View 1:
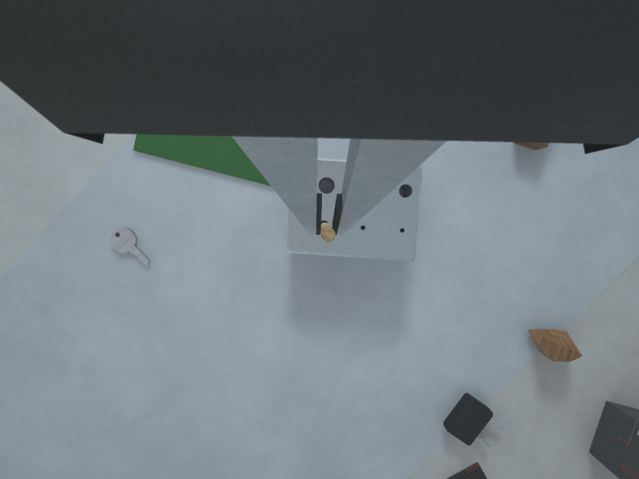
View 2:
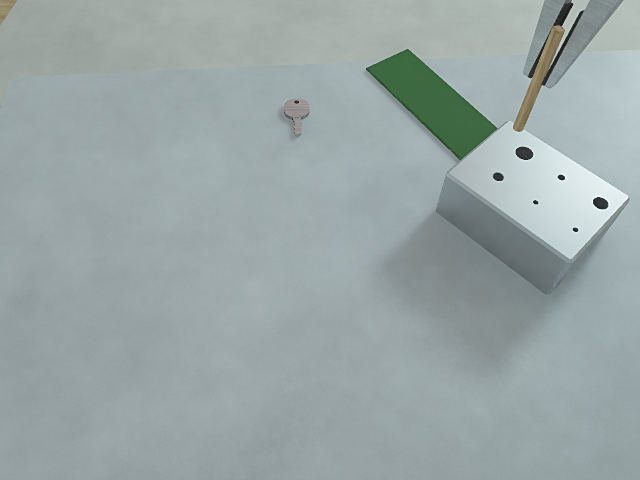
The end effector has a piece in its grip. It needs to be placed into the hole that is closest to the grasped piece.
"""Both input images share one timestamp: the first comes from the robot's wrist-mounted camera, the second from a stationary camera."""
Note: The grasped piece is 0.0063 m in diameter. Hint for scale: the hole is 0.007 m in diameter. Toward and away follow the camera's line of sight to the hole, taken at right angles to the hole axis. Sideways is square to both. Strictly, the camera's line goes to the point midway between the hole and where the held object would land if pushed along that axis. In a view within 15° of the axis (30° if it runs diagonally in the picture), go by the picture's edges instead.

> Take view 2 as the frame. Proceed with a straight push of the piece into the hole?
Yes. It's lined up and straight, so push it straight in.
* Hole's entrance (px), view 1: [323, 225]
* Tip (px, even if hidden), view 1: [324, 227]
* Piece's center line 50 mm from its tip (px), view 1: [327, 232]
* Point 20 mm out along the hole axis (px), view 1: [324, 226]
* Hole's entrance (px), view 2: [498, 176]
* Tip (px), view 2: [517, 128]
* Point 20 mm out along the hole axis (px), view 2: [506, 156]
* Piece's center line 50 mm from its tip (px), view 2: [545, 61]
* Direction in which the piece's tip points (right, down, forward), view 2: [-0.01, 0.54, 0.84]
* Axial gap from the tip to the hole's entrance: 44.4 mm
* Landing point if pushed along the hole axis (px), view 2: [498, 176]
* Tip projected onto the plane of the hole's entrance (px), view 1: [323, 224]
